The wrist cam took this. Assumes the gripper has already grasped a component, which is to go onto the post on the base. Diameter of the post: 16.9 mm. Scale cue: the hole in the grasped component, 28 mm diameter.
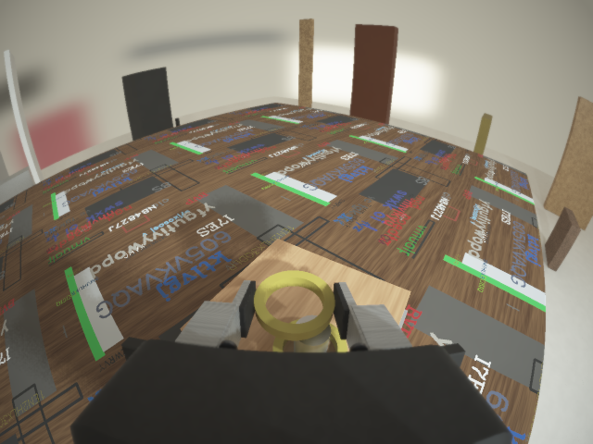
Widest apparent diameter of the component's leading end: 78 px
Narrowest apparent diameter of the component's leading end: 61 px
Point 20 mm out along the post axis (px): x=315, y=303
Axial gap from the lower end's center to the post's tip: 0.5 mm
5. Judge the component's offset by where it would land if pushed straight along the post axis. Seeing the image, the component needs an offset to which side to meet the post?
The right
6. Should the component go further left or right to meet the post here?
right
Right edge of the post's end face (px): x=331, y=330
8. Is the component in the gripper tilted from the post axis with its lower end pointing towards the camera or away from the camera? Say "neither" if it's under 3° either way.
neither
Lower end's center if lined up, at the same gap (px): x=312, y=329
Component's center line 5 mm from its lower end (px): x=294, y=301
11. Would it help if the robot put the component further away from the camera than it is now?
No
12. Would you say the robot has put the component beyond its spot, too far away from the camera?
Yes
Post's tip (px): x=312, y=329
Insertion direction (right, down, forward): [-0.01, 0.80, 0.59]
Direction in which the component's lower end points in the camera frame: [-0.03, 0.80, 0.59]
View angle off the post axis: 32°
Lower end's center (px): x=294, y=307
